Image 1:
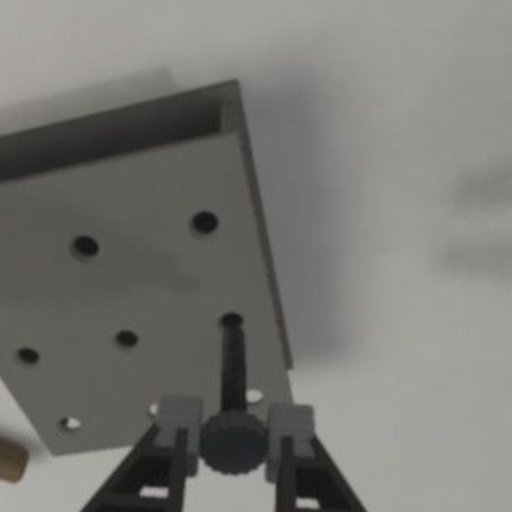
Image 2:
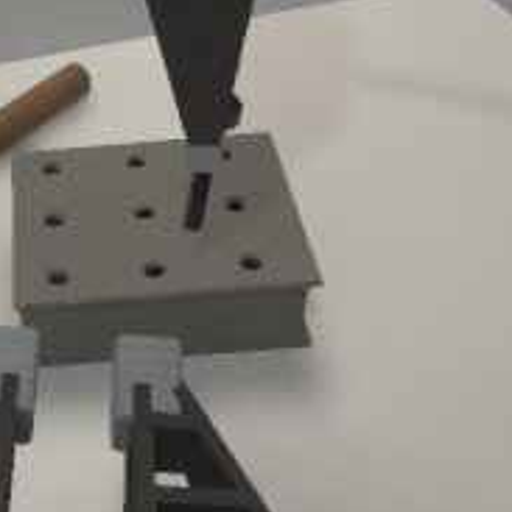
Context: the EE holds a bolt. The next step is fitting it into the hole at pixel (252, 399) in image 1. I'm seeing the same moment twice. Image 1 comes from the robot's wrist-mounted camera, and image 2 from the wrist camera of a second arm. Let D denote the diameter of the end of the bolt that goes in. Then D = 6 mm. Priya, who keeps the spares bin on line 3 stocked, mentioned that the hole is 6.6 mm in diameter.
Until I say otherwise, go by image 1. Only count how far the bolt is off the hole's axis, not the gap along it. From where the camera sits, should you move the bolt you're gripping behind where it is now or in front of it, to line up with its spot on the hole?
Behind
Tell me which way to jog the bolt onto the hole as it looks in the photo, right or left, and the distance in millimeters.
Right, 5.3 millimeters
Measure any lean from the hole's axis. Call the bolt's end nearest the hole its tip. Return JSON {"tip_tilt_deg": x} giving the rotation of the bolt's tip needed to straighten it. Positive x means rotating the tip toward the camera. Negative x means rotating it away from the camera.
{"tip_tilt_deg": 7.1}
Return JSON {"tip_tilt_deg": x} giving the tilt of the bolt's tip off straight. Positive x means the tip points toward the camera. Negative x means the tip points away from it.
{"tip_tilt_deg": -7.1}
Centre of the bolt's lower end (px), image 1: (233, 335)
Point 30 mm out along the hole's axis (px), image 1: (254, 474)
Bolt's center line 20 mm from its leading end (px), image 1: (233, 383)
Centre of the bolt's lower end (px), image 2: (191, 226)
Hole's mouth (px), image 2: (57, 276)
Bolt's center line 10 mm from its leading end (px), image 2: (197, 199)
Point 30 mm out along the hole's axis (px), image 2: (50, 199)
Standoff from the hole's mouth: 18.1 mm
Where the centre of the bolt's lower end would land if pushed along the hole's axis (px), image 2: (189, 272)
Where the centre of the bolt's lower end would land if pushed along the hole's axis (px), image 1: (233, 290)
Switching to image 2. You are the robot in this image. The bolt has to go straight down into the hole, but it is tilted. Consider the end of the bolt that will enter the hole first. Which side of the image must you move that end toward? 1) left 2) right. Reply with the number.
2
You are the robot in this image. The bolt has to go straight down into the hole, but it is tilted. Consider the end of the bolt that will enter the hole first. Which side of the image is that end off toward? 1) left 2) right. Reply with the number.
1
